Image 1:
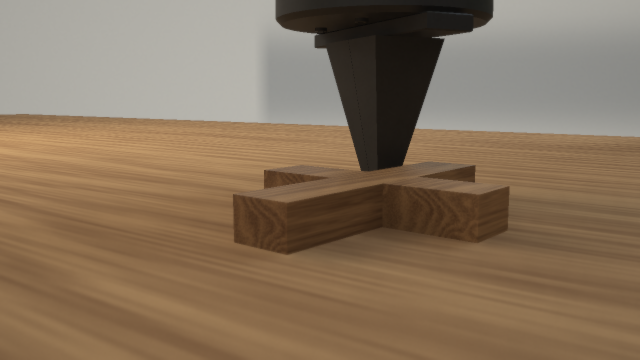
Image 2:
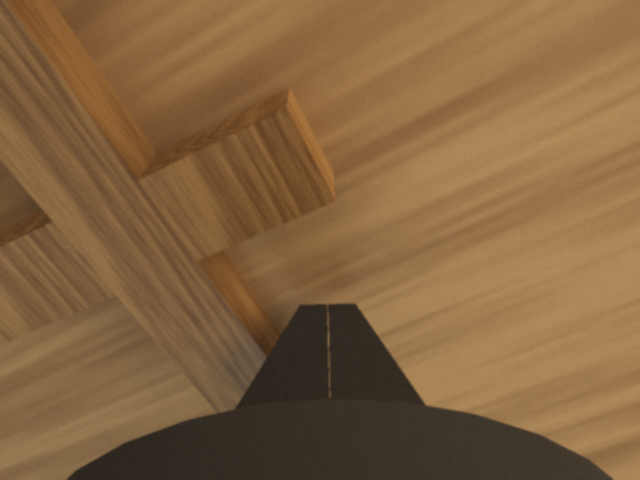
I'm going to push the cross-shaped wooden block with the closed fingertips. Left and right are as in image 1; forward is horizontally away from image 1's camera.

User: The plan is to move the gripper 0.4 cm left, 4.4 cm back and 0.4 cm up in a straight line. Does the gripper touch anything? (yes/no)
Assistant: yes
